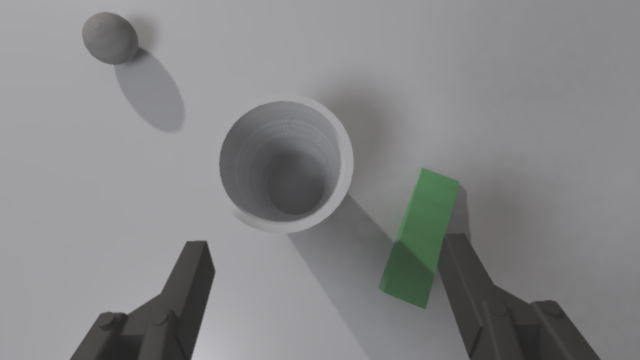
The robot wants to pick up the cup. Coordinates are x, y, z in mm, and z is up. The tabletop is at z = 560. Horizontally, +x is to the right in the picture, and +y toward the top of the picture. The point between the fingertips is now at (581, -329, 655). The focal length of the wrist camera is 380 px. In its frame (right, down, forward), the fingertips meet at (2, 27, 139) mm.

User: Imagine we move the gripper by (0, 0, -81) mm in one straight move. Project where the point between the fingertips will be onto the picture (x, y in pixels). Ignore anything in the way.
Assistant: (325, 248)

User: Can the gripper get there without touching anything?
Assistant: No

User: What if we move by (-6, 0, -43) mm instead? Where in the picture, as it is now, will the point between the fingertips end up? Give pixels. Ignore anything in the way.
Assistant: (313, 250)

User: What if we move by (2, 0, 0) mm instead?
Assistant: (329, 253)

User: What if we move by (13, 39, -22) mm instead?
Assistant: (353, 160)

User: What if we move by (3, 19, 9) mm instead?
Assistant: (332, 201)

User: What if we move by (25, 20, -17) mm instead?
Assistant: (385, 205)

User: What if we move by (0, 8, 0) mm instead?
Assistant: (325, 232)

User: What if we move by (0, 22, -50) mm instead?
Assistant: (325, 206)

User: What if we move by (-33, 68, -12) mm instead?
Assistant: (248, 91)
